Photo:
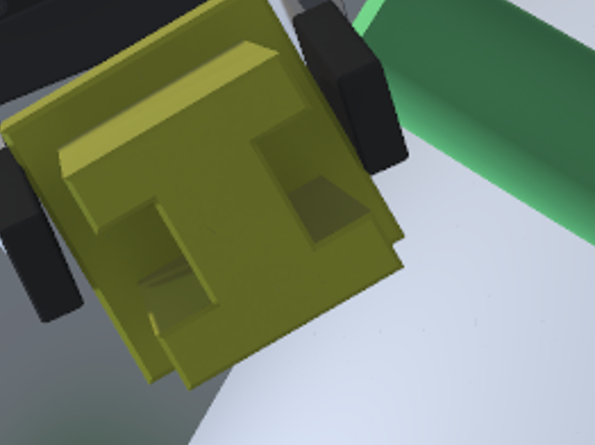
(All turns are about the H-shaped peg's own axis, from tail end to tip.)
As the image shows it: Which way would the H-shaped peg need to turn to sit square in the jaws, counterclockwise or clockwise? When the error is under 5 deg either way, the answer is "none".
clockwise
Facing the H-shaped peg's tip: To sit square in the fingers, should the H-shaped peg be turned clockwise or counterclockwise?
clockwise
